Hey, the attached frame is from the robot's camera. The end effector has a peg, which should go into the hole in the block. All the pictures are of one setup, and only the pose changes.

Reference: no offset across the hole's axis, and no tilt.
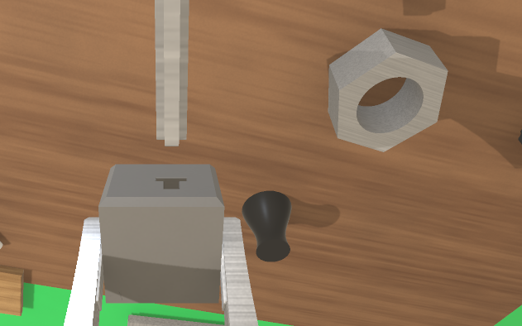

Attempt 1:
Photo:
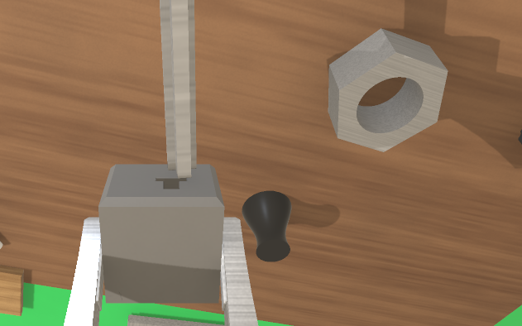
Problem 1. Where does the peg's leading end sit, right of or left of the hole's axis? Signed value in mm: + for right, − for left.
3.0

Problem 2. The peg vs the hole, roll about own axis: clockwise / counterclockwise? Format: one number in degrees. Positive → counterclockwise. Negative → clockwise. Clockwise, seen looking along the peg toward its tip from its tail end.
4

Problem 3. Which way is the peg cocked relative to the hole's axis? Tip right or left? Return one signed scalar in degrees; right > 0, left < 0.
2

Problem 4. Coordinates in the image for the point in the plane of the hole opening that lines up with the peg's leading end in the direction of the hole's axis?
[183, 179]

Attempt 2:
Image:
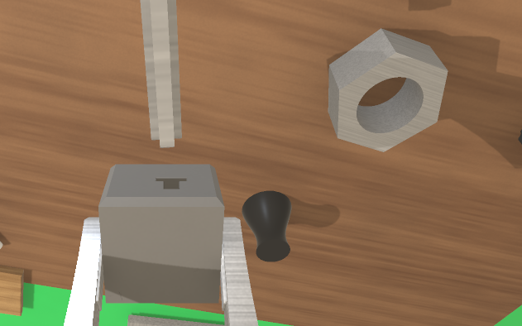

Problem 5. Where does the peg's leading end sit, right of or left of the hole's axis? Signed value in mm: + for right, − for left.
-1.2

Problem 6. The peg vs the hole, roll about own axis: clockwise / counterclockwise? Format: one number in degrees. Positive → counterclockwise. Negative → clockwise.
2

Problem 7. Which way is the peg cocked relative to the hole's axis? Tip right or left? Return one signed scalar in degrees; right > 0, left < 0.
3

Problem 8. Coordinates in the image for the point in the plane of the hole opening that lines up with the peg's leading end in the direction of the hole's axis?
[167, 186]

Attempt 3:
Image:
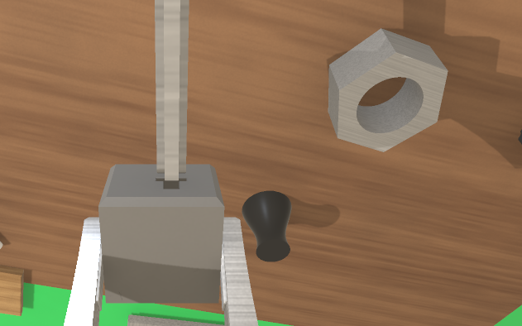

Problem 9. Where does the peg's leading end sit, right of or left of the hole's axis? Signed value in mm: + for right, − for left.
0.0

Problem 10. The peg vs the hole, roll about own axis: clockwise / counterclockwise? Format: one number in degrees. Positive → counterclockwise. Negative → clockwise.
0

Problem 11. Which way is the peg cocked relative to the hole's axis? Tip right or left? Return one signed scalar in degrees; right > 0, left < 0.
0

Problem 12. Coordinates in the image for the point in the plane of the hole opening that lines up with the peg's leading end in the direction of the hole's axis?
[171, 183]

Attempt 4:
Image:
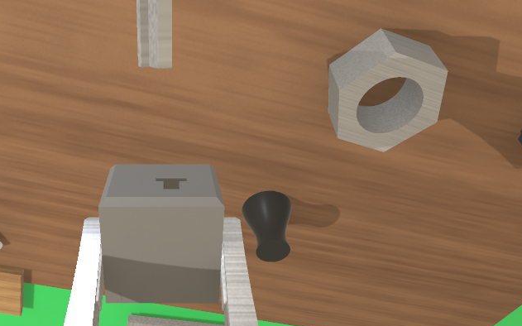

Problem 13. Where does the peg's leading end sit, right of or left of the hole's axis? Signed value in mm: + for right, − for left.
-3.2

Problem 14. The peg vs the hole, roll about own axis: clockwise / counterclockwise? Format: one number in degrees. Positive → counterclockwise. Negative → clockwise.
26

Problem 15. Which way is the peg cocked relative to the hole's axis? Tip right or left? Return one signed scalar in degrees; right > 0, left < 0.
0

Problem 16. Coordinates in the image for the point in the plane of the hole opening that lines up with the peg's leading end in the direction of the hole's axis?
[159, 175]

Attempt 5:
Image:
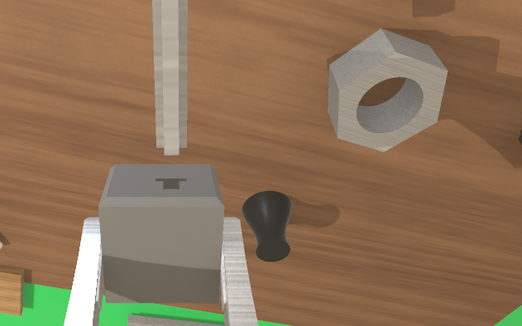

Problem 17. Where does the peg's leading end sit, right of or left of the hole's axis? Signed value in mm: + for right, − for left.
0.0

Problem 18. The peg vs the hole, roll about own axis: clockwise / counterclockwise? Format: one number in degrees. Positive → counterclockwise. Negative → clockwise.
0

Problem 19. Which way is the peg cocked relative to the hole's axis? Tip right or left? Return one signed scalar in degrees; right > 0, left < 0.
1

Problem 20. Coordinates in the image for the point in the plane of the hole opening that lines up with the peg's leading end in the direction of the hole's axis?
[171, 186]

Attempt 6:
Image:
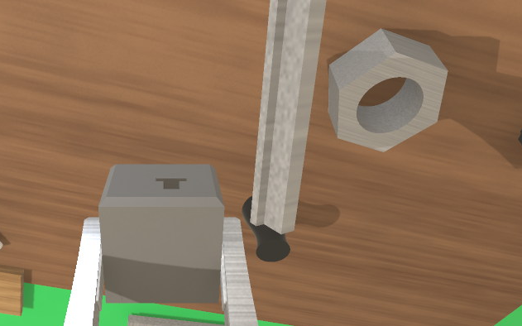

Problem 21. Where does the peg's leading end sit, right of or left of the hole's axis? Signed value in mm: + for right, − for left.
25.0

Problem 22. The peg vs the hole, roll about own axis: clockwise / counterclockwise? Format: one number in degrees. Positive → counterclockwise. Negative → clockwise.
29

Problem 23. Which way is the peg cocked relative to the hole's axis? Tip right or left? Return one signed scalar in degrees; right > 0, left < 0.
0

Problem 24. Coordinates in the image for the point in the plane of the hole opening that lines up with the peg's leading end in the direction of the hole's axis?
[275, 227]

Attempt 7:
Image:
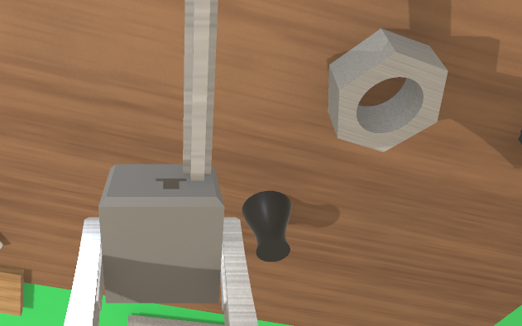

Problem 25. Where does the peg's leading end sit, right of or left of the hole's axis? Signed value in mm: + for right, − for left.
6.8

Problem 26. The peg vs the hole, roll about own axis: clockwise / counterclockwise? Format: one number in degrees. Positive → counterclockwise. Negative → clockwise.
-1

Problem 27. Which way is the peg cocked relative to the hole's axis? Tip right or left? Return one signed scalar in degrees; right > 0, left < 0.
0

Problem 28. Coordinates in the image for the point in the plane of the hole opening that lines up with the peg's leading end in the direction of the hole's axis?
[196, 178]
